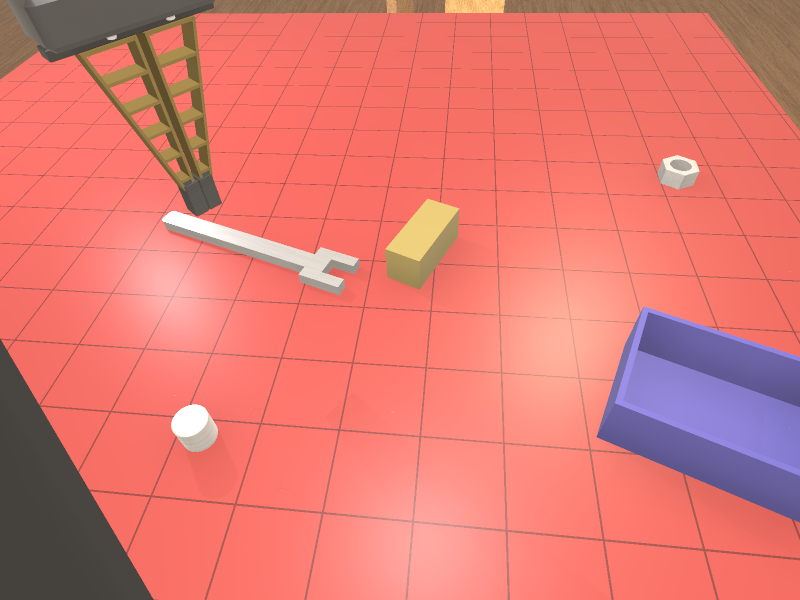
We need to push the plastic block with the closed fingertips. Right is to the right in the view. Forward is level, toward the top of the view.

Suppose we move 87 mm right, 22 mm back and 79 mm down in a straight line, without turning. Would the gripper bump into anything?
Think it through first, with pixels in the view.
Path of the gripper's tip: [205, 206] to [334, 297]
Height above the table: 96 mm to 17 mm
Nothing is in the way.
Answer: No.
